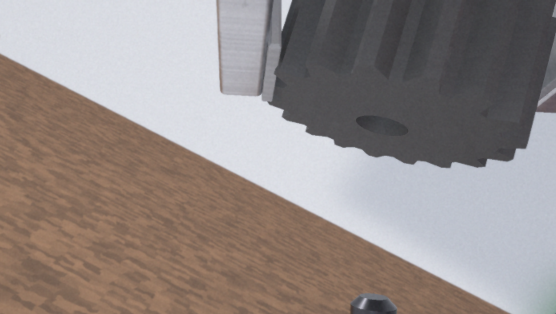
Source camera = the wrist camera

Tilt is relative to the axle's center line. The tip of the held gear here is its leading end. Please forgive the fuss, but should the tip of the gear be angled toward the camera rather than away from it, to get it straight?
No
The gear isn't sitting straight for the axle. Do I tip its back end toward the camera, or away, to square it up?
Toward
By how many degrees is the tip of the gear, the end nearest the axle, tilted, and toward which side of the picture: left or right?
14° to the left
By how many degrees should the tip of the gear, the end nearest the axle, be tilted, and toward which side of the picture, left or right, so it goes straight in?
14° to the right
